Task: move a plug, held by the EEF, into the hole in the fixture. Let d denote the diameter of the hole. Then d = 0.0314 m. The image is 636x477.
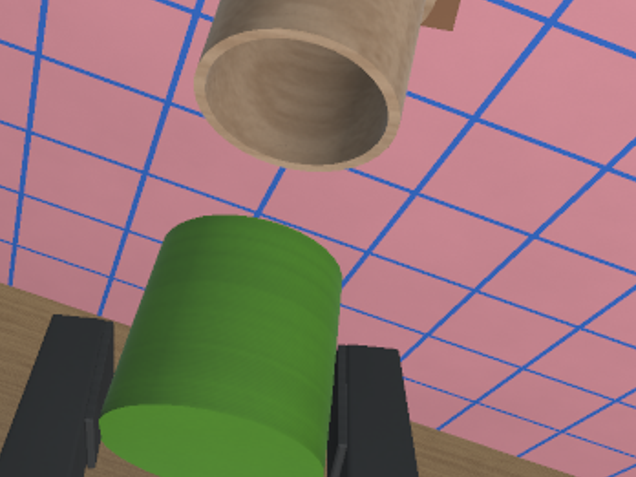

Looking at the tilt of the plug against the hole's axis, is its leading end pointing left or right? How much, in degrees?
2 deg left
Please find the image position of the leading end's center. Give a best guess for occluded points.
[251, 267]
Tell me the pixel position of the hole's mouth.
[295, 106]
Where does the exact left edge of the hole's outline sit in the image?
[205, 81]
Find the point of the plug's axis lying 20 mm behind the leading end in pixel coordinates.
[224, 384]
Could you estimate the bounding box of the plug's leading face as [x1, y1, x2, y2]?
[161, 214, 342, 313]
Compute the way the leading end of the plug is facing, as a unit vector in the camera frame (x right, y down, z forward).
[0.19, -0.86, 0.47]
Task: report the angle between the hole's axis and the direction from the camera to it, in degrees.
51
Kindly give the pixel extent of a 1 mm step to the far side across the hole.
3.9
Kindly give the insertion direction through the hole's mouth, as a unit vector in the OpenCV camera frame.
[0.23, -0.85, 0.47]
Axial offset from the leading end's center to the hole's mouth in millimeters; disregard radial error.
31.8 mm
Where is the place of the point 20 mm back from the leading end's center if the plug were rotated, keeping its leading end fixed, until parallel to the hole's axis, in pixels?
[219, 383]
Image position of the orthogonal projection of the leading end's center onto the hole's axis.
[251, 264]
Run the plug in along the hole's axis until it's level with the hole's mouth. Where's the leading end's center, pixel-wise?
[294, 110]
